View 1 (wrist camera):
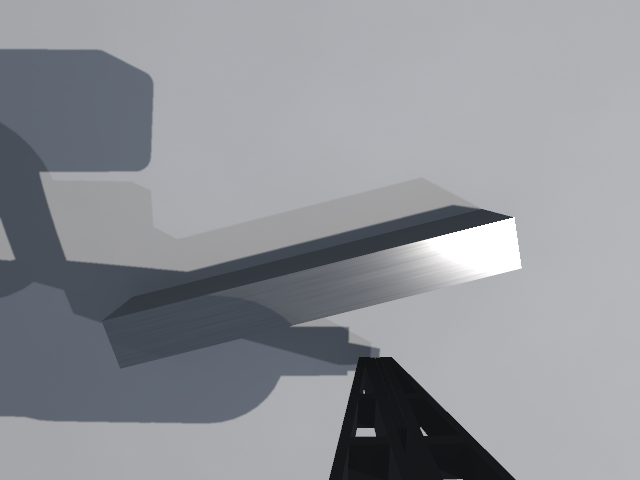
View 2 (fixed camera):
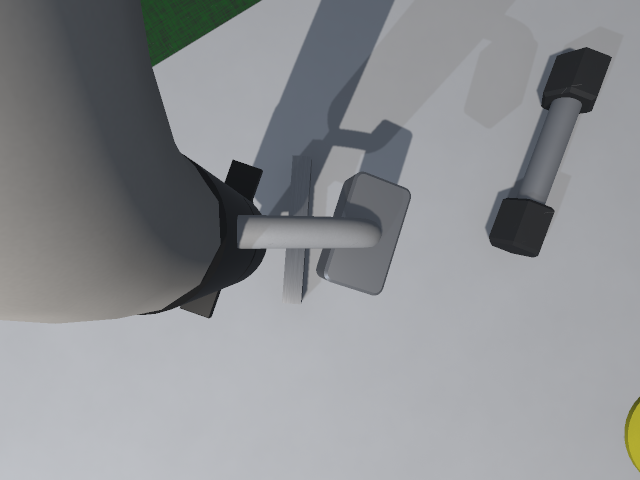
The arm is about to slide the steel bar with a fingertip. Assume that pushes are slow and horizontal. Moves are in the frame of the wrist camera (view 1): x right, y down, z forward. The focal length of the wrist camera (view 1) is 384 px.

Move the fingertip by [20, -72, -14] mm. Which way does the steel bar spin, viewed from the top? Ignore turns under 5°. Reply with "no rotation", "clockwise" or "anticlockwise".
anticlockwise

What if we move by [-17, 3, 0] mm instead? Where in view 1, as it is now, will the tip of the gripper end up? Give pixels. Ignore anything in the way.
[331, 375]

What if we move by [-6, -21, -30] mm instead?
[370, 332]

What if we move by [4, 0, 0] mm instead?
[385, 368]
